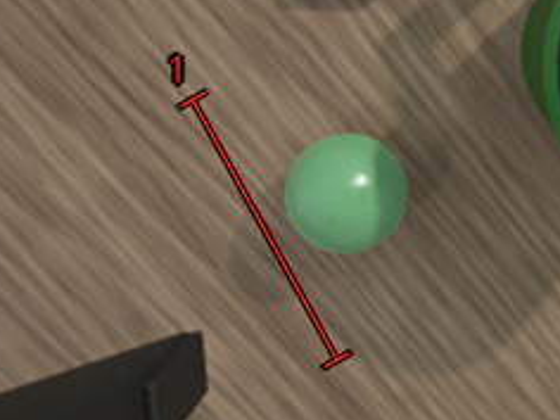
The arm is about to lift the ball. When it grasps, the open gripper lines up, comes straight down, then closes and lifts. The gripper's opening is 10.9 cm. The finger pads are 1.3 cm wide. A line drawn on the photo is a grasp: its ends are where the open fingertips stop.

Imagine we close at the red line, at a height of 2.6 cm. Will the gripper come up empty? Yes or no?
Yes
